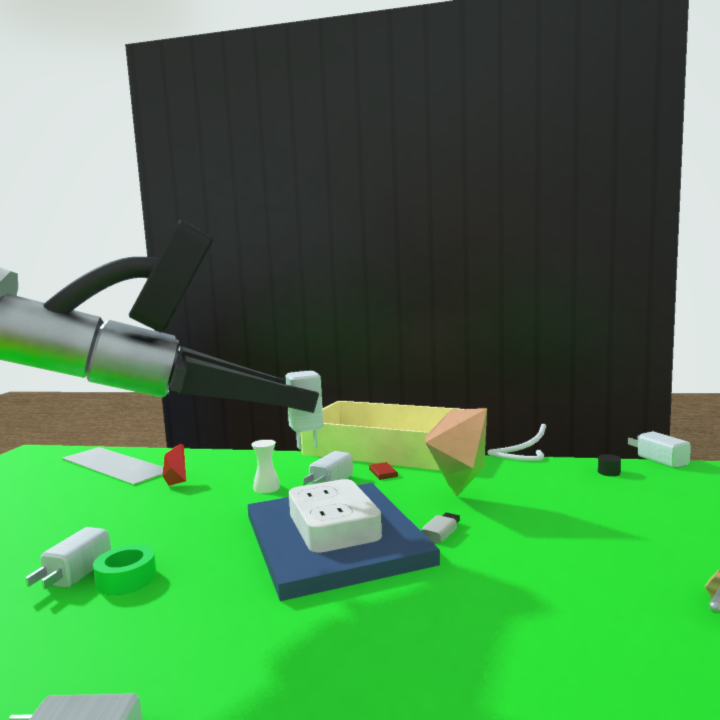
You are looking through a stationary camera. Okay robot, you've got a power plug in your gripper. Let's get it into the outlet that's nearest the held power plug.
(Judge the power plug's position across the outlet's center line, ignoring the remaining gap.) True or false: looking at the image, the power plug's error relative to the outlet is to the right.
False
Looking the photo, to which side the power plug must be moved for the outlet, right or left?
Right
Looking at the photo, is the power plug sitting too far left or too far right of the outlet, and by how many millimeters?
Too far left, 5.7 mm
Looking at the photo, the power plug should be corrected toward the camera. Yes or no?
Yes
